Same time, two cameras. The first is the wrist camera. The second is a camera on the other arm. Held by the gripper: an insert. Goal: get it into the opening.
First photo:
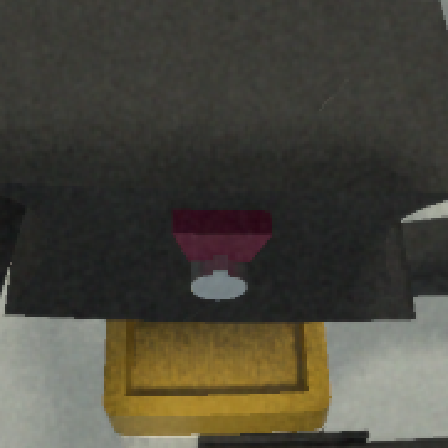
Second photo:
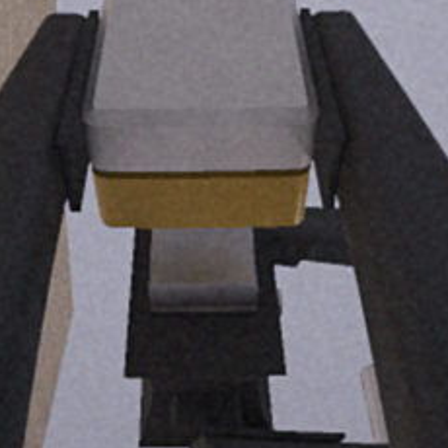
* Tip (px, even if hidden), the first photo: x=208, y=263
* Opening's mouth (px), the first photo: x=215, y=333
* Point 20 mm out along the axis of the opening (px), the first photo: x=210, y=285
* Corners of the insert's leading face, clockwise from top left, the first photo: x=123, y=209, x=291, y=212, x=299, y=319, x=117, y=317
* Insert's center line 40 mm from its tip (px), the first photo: x=222, y=105
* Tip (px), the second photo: x=202, y=229
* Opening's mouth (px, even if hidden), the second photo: x=200, y=136
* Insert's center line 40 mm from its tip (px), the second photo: x=204, y=335
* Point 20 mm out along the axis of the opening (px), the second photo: x=201, y=207
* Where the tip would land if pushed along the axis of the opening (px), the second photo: x=200, y=136
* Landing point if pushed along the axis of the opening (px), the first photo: x=215, y=333
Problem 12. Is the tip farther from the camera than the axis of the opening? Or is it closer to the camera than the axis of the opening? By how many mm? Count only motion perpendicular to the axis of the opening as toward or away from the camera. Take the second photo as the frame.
0.0 mm
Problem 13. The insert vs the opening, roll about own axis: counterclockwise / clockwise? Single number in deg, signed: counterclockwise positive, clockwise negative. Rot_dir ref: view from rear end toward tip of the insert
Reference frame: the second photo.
0
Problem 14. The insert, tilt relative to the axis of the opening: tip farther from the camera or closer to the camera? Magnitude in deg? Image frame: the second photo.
Farther, 5 degrees
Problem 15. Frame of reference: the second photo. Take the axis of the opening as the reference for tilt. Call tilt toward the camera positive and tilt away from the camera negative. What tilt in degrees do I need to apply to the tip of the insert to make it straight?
+5°
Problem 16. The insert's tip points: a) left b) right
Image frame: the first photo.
a
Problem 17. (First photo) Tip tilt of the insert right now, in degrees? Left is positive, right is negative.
+5°
